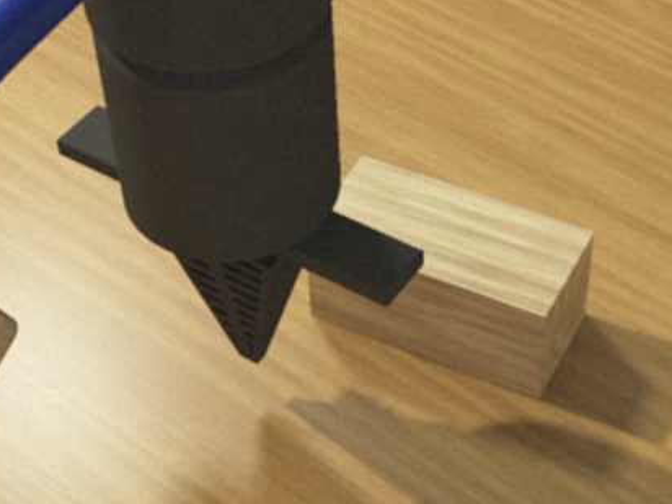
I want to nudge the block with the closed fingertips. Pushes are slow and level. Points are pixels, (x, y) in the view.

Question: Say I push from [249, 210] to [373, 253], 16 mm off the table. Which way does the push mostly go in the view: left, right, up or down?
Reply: right

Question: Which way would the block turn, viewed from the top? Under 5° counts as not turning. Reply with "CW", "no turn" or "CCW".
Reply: no turn
